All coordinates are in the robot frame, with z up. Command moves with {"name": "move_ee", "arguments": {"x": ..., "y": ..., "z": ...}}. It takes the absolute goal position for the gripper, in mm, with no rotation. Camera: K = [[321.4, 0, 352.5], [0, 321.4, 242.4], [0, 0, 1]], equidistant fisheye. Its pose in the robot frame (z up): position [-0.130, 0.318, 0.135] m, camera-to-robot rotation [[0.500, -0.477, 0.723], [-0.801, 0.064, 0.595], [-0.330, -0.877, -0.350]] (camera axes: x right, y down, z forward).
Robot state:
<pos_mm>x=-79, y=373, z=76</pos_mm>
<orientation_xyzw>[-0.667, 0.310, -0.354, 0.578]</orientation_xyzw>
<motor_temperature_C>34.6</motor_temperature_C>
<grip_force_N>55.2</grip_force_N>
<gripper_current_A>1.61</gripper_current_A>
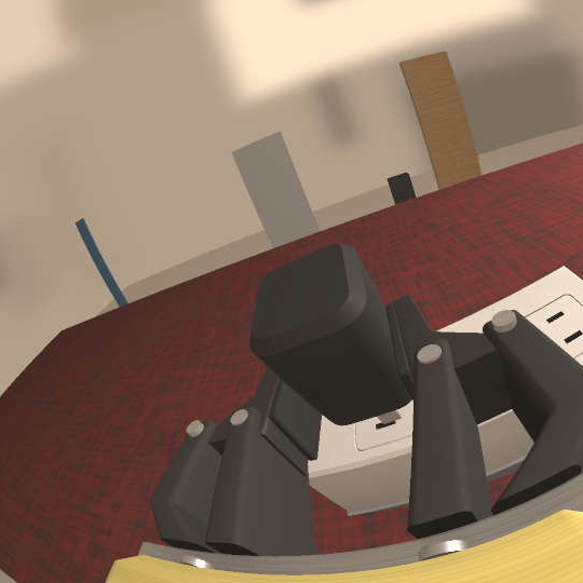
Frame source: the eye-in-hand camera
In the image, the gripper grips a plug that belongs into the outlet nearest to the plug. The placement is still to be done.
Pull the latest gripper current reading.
1.61 A
